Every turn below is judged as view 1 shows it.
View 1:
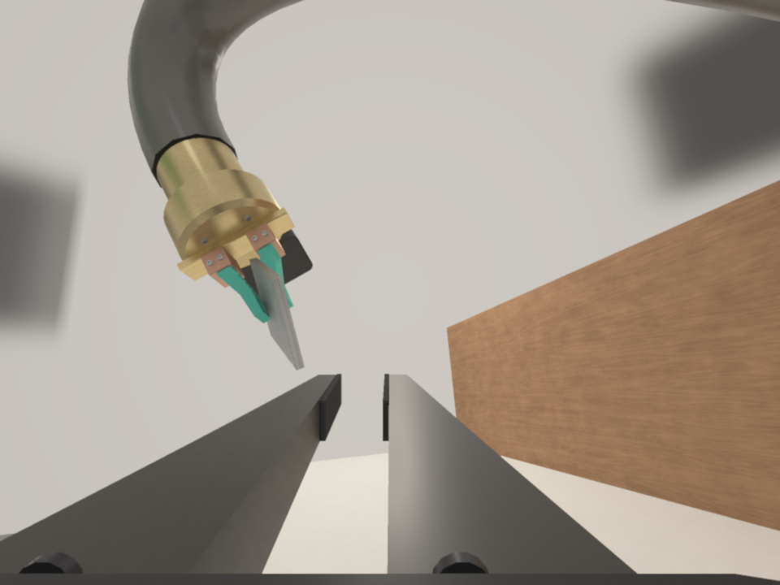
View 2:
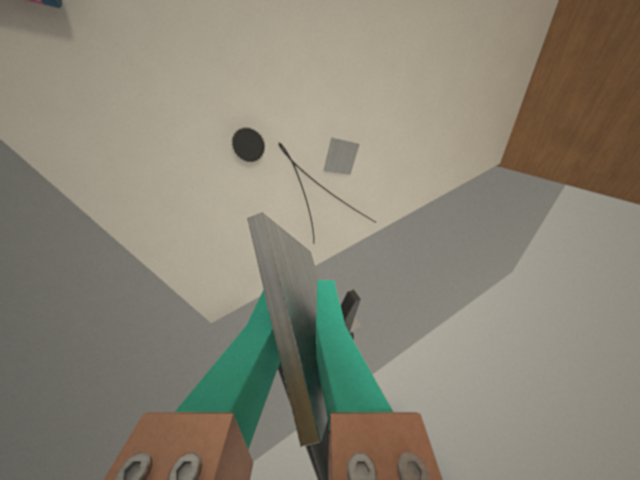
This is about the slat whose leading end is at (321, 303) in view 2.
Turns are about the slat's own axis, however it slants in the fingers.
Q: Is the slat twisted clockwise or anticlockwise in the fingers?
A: Clockwise
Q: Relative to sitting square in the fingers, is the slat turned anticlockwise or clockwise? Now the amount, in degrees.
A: 17° clockwise
